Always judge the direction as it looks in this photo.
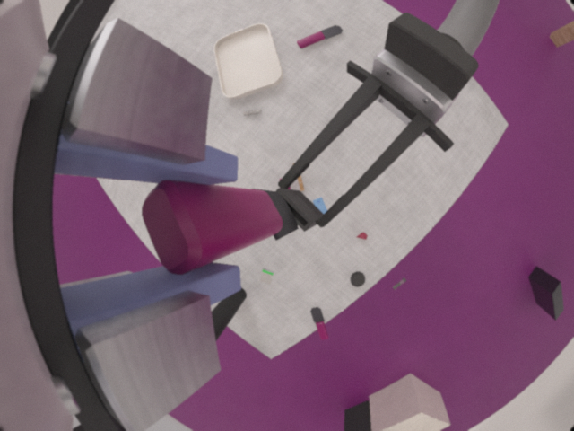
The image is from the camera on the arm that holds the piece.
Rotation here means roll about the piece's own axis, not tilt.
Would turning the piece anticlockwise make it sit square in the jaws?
No
